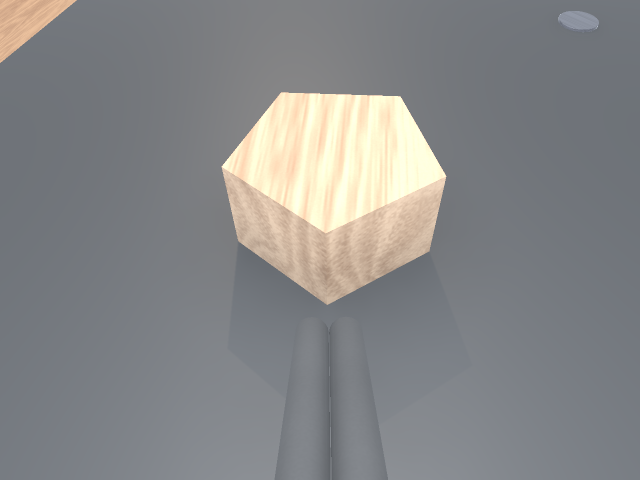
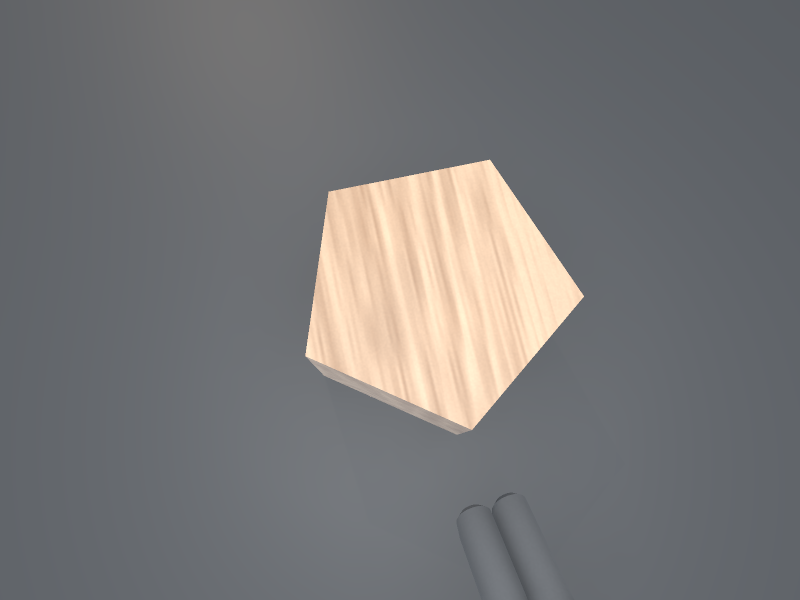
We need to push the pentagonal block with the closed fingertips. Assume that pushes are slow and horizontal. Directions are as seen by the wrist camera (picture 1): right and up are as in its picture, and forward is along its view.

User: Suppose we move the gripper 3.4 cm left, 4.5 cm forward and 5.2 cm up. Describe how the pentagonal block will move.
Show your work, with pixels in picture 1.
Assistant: The push goes from (329, 342) to (244, 195).
In picture 1, it goes mostly up.
The center of mass is at (334, 188). Projected to the push's height, it's at (334, 197).
The push's line passes left of the center of mass.
Pushing up, left of the center of mass, turns it clockwise.
Answer: It slides, and turns clockwise by about 15° (seen from above).

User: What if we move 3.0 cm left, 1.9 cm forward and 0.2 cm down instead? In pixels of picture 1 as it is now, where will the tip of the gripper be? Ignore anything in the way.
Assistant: (245, 338)

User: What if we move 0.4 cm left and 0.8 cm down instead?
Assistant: (316, 365)
